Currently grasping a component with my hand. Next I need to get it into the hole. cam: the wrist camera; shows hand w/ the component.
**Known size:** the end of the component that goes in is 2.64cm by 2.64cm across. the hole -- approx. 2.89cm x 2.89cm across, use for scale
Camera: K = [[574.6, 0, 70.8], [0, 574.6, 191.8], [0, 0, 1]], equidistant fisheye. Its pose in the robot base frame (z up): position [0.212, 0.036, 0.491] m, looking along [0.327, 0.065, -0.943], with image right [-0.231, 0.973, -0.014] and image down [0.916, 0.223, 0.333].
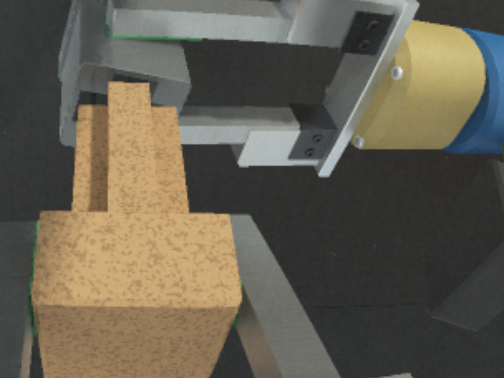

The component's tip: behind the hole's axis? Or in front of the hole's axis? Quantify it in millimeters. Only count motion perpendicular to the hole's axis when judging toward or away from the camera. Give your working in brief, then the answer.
Leading end at x=126, y=120, hole at x=123, y=115
Gap along the axis ≈ 10.8 mm
Pushed straight in, it lands at x=124, y=96
Its miss has a component of 18.8 px toward the viewer
Scale that way ≈ 2.58 px/mm
Offset = 18.8 / 2.58 = 7.3 mm
Answer: in front, 7.3 mm

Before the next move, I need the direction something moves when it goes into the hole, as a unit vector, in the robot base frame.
[-0.48, -0.11, -0.87]

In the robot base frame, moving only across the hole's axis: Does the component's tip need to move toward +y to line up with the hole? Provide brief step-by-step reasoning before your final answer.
Move to the right ≈ -0.8 mm, along [-0.33, 0.94, 0.06]
Move away from the viewer ≈ 7.3 mm, along [0.81, 0.31, -0.49]
y: -0.8 × 0.94 + 7.3 × 0.31 = 1.5 mm
Answer: yes

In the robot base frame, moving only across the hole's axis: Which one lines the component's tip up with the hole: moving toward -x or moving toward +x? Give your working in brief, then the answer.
Move to the right ≈ -0.8 mm, along [-0.33, 0.94, 0.06]
Move away from the viewer ≈ 7.3 mm, along [0.81, 0.31, -0.49]
x: -0.8 × -0.33 + 7.3 × 0.81 = 6.2 mm
Answer: +x

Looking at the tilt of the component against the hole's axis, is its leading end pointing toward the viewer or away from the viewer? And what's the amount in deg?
away, 2 degrees

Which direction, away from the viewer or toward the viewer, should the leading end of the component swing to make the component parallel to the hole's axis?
toward

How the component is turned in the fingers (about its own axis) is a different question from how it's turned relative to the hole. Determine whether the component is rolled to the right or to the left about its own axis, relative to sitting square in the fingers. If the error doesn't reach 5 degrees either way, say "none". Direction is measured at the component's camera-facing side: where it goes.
none

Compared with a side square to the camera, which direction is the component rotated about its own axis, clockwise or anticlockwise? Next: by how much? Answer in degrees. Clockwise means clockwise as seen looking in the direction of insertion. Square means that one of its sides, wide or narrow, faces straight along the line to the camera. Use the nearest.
clockwise, 4 degrees

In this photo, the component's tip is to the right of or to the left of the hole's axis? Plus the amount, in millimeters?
right, 0.8 mm

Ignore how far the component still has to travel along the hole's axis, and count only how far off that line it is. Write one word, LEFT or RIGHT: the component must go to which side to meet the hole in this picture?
LEFT

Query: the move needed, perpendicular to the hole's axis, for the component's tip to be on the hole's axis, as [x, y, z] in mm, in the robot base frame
[6.2, 1.5, -3.6]

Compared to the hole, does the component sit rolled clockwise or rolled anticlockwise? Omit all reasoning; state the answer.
anticlockwise

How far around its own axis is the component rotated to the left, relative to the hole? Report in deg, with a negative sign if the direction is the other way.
13
